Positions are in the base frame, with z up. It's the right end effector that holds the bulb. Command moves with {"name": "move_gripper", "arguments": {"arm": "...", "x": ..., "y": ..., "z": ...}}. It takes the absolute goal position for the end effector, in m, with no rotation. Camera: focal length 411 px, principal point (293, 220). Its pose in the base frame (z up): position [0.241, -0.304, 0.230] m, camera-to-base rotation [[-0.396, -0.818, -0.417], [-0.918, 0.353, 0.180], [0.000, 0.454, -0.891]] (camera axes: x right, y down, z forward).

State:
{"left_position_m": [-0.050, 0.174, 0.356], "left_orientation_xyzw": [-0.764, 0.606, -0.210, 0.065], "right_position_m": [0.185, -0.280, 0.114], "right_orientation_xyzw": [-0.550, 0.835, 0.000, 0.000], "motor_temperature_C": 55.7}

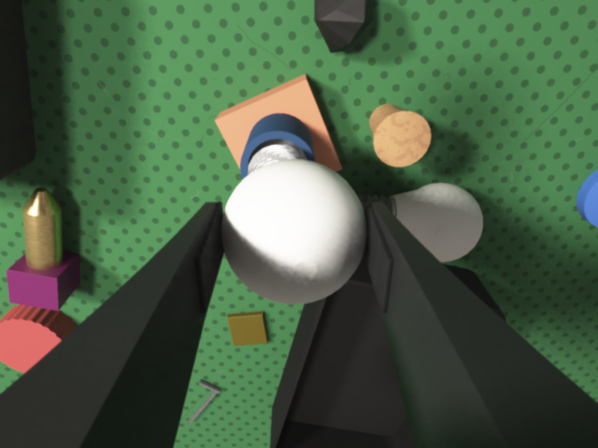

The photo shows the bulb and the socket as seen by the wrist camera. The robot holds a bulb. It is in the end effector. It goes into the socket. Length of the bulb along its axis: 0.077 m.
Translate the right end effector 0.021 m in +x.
{"name": "move_gripper", "arguments": {"arm": "right", "x": 0.206, "y": -0.280, "z": 0.114}}
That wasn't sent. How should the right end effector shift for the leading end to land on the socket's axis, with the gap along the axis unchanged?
{"name": "move_gripper", "arguments": {"arm": "right", "x": 0.184, "y": -0.280, "z": 0.114}}
